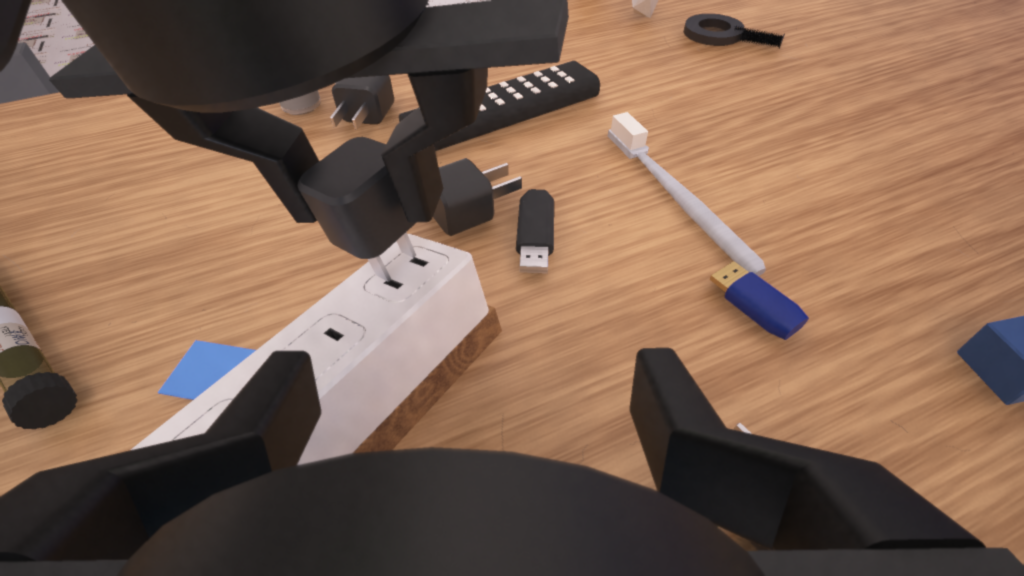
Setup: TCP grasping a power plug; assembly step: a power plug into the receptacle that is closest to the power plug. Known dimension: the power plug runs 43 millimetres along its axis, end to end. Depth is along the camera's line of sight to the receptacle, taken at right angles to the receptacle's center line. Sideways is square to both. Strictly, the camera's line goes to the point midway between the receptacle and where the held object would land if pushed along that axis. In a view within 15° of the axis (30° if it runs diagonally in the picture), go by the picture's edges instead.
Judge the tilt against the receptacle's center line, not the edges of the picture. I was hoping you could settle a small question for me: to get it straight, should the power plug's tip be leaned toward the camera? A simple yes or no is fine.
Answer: Yes

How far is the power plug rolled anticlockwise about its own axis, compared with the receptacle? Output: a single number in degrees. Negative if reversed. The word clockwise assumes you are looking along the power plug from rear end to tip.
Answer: -1.3

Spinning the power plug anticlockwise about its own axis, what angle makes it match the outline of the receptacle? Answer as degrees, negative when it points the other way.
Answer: 1.3

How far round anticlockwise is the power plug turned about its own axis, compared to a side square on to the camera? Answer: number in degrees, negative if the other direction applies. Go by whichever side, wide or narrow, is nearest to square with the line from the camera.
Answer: 27.1

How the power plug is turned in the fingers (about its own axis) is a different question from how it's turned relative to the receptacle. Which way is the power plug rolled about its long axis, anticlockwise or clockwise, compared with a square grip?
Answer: Clockwise

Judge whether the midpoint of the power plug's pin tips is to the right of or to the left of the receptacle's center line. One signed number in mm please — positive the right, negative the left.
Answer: -2

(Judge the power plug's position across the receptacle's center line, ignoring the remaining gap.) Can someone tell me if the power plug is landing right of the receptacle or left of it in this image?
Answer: It's landing left of it.

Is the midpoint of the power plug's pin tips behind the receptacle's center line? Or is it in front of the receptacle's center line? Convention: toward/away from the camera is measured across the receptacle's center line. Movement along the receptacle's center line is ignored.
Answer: Behind

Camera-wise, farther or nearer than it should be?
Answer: Farther

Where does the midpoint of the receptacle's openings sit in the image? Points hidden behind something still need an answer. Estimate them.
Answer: (406, 272)

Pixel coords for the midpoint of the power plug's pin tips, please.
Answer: (396, 265)

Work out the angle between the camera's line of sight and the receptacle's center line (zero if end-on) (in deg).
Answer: 55.7 degrees

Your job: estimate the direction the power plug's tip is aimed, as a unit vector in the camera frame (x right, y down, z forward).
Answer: [0.16, 0.64, 0.75]

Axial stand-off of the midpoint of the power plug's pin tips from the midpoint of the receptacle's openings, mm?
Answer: 1 mm

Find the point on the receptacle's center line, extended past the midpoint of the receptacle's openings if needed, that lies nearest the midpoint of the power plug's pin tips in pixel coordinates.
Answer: (405, 270)

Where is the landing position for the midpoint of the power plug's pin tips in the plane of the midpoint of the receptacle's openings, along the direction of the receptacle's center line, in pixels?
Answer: (397, 268)
